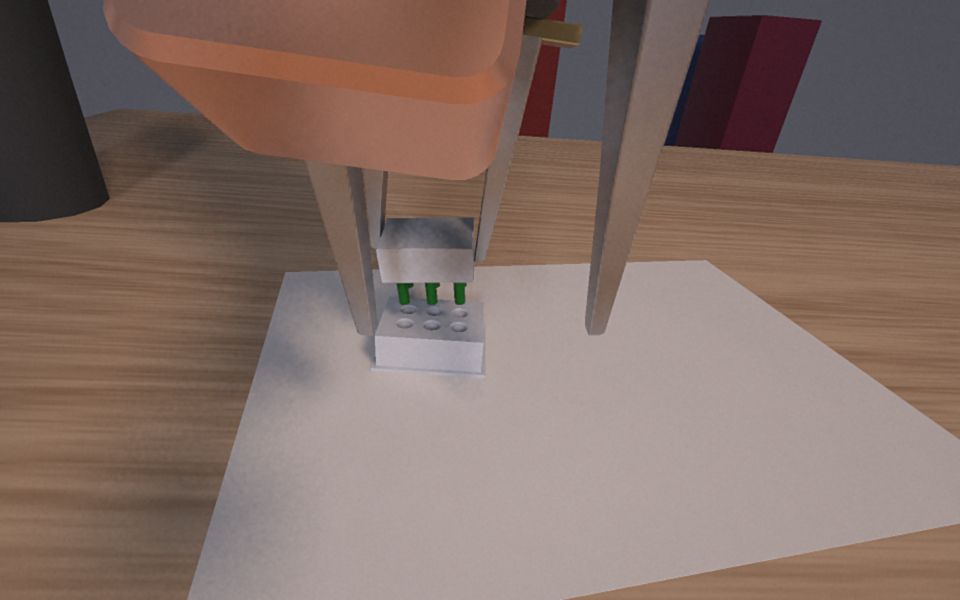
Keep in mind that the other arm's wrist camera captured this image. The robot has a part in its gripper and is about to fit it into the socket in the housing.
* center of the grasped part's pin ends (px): (433, 293)
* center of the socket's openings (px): (433, 317)
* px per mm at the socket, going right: 2.2
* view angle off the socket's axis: 57.6°
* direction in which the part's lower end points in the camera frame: [0.02, 0.78, 0.62]

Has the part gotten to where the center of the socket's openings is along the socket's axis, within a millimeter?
no
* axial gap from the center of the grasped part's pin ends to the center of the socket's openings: 12.9 mm
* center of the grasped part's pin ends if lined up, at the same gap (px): (433, 293)
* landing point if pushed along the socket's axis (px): (433, 318)
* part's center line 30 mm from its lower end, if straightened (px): (435, 229)

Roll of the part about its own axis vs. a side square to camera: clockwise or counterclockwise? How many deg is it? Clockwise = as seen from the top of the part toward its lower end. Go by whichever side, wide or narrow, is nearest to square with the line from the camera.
clockwise, 9.1°

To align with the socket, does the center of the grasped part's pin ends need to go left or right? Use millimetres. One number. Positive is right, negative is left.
0.0

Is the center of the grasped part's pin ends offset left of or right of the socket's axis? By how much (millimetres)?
0.0 mm

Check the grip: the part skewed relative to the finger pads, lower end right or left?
right

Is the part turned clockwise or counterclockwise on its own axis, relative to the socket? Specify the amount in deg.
clockwise, 0.4°

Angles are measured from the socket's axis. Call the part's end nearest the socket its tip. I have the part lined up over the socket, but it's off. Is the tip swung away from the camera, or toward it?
Away from the camera.

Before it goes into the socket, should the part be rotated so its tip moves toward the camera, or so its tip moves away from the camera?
It should be rotated so its tip moves toward the camera.

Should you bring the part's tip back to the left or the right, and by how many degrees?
The left, 5.8°

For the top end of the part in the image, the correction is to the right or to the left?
right
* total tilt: 9.9°
